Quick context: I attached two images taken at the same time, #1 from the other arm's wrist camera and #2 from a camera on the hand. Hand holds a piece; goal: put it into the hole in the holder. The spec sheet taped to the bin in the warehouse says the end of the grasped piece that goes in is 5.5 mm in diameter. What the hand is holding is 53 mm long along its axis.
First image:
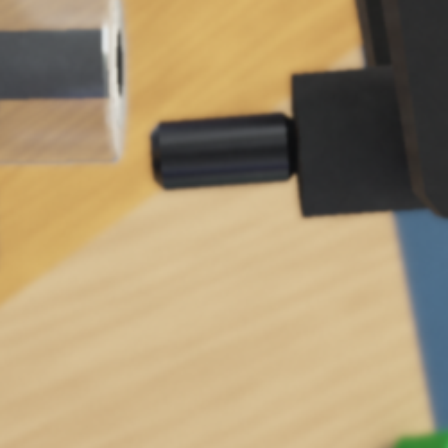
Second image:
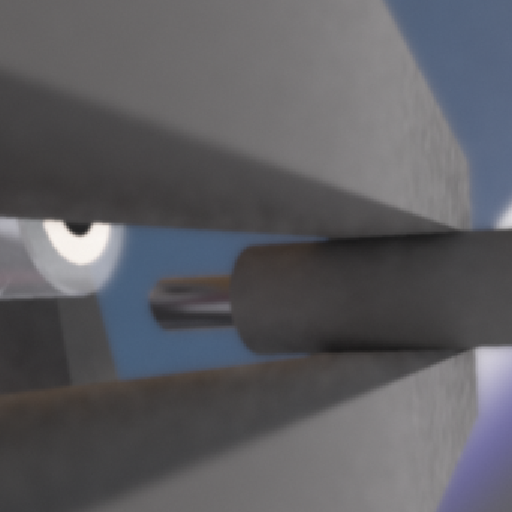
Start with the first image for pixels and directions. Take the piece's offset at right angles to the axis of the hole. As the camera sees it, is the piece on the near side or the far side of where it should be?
the near side
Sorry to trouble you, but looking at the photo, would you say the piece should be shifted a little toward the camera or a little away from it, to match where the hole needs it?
away
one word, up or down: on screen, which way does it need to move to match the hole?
up
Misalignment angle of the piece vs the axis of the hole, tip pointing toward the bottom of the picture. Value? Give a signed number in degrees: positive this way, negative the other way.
4
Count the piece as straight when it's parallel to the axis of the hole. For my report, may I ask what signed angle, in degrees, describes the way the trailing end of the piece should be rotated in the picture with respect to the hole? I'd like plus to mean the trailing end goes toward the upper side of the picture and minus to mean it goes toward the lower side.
-4°
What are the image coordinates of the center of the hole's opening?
[118, 63]
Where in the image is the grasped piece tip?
[151, 157]
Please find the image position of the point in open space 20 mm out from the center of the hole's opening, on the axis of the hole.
[361, 58]
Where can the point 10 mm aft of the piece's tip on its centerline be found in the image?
[283, 147]
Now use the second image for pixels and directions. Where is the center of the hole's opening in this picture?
[76, 205]
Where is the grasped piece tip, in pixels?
[160, 305]
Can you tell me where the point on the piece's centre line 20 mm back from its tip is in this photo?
[342, 296]
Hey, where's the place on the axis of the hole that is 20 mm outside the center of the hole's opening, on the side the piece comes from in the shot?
[276, 194]
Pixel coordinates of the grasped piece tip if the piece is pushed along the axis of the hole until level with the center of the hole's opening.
[129, 306]
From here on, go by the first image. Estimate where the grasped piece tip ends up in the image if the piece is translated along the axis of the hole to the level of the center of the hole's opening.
[107, 157]
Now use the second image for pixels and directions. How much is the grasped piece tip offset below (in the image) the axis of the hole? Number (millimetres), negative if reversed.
10.0
